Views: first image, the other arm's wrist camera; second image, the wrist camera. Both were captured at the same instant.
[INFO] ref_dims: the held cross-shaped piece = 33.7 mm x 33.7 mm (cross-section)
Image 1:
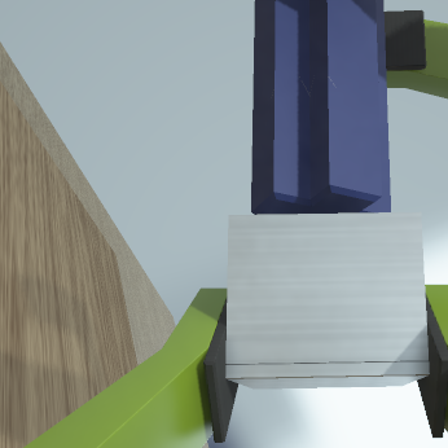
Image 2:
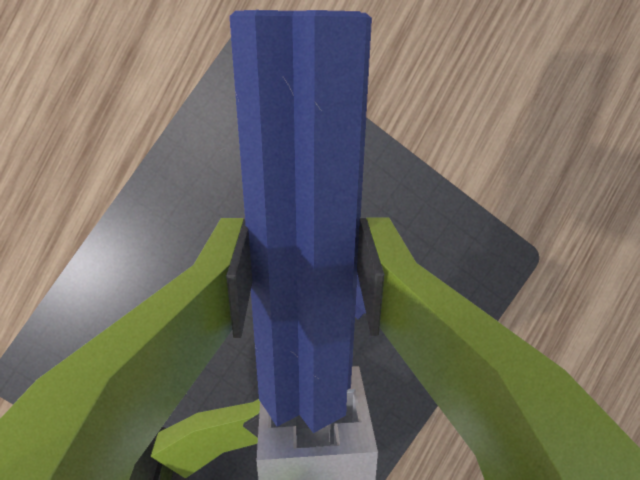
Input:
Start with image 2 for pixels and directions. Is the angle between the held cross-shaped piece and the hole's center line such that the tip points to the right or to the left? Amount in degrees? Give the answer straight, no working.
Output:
Left, 1°

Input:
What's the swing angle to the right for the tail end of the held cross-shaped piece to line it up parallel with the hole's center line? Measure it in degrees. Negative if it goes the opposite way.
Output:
-1

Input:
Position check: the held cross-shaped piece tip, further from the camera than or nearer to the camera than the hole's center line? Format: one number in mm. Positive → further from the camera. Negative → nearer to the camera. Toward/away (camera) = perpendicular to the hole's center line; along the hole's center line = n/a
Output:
0.6

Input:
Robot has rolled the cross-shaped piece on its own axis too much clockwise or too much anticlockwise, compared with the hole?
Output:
anticlockwise

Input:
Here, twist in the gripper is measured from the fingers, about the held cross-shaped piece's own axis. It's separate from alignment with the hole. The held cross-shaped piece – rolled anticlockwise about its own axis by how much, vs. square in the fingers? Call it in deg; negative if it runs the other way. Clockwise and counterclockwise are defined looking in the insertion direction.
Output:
32

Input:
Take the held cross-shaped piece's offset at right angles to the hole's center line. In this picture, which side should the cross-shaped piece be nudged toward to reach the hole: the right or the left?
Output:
It should be nudged toward the right.

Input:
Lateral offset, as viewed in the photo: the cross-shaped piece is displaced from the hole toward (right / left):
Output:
Left

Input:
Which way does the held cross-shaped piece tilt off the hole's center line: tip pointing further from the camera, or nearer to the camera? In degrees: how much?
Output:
0°
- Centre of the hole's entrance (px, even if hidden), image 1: [325, 243]
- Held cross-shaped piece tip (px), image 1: [322, 218]
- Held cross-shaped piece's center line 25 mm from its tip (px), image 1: [321, 130]
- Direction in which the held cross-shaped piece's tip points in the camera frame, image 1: [0.01, 0.98, -0.20]
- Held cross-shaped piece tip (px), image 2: [305, 396]
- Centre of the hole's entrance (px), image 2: [313, 407]
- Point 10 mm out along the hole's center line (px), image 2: [313, 389]
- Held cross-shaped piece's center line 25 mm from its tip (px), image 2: [305, 347]
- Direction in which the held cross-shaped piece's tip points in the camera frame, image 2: [-0.01, 0.89, 0.45]
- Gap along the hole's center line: 5.7 mm
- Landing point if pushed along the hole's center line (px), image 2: [306, 406]
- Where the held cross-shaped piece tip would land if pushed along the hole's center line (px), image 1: [322, 239]

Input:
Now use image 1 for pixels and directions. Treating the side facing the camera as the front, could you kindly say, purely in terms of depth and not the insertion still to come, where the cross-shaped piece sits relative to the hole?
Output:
In front of it

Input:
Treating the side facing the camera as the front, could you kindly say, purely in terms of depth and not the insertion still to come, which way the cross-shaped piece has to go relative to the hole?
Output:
Toward the back
